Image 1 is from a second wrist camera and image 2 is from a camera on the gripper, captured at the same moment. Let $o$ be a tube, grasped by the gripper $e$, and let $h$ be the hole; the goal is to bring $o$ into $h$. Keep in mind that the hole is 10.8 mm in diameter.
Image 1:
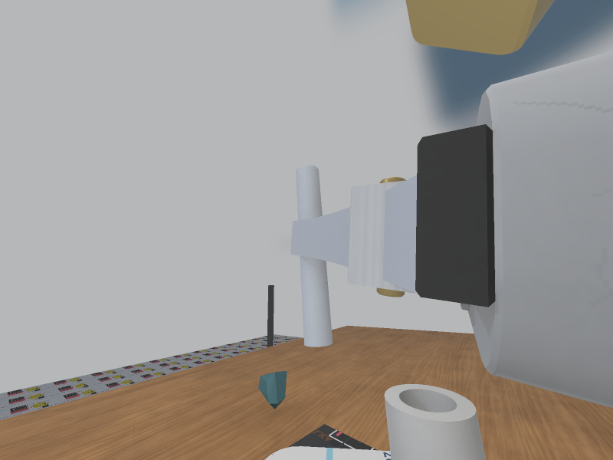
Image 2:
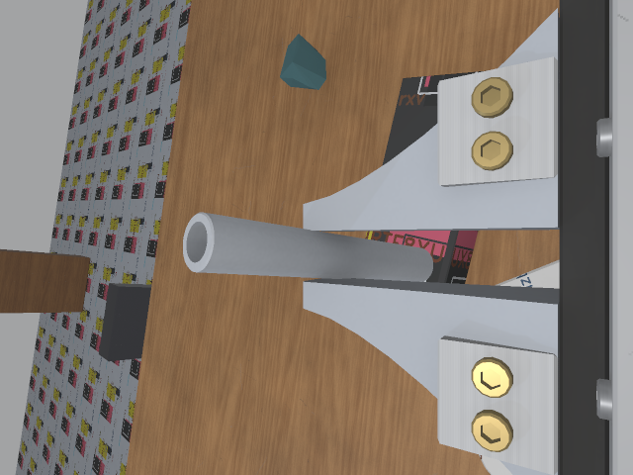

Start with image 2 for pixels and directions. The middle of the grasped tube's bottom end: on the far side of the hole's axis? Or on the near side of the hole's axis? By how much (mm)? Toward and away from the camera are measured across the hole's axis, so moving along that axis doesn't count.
34.4 mm to the far side
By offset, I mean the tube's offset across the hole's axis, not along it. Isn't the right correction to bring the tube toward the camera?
Yes
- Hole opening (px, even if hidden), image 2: [560, 344]
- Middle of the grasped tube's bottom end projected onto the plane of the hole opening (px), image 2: [425, 266]
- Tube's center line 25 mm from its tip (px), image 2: [364, 259]
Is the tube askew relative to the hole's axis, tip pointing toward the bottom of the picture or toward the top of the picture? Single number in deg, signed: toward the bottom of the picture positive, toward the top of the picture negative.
-0.7
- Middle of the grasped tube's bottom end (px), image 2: [417, 265]
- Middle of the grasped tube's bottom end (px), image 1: [318, 343]
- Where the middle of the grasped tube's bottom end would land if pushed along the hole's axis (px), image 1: [319, 358]
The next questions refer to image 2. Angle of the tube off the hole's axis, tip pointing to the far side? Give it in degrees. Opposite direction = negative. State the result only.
-1.6
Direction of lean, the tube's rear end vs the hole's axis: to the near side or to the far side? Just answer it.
Far side
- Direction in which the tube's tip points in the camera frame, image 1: [0.06, 0.96, -0.28]
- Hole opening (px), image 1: [426, 399]
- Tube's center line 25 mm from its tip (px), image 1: [313, 273]
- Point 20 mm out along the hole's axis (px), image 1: [411, 299]
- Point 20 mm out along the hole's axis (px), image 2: [535, 351]
